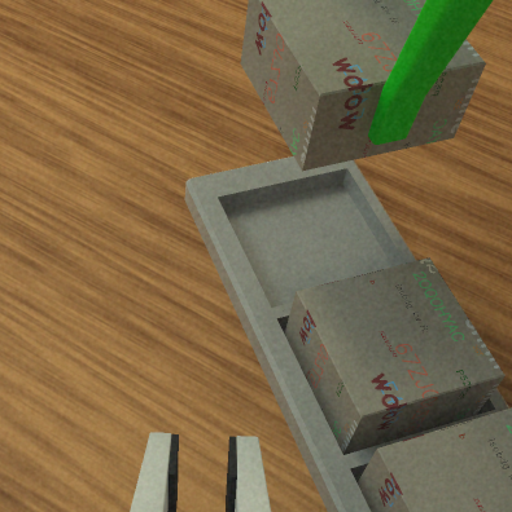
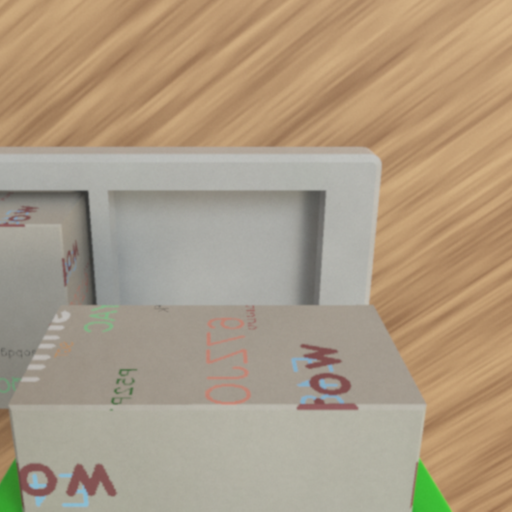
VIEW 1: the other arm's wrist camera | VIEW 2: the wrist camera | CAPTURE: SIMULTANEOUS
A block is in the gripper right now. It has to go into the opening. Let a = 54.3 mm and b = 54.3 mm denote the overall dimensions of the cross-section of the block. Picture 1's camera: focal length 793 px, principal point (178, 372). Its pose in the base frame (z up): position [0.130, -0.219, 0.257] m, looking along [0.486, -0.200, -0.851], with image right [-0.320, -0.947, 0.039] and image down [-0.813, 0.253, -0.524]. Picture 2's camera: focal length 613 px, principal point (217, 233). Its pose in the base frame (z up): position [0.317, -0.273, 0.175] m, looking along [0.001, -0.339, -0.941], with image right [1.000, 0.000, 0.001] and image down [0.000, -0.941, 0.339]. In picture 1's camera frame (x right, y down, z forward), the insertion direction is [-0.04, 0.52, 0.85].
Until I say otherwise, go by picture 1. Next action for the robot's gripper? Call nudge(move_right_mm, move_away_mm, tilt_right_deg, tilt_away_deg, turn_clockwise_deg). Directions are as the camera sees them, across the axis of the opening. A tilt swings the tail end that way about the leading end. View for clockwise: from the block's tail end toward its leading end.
nudge(1.3, 0.9, 0, 0, 0)
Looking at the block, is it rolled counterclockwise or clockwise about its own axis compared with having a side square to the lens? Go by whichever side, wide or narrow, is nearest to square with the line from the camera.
counterclockwise
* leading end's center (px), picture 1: (343, 101)
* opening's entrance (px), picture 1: (311, 233)
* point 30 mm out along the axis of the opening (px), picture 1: (326, 180)
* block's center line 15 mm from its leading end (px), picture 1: (353, 63)
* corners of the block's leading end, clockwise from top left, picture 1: (240, 65), (379, 39), (453, 139), (302, 172)
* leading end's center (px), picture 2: (217, 432)
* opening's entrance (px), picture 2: (217, 289)
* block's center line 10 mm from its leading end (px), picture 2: (217, 470)
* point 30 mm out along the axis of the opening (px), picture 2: (217, 341)
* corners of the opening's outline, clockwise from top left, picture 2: (107, 190), (326, 190), (314, 378), (119, 378)
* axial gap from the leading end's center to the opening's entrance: 67 mm
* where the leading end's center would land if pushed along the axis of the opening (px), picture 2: (217, 284)
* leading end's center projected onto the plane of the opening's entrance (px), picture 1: (308, 234)
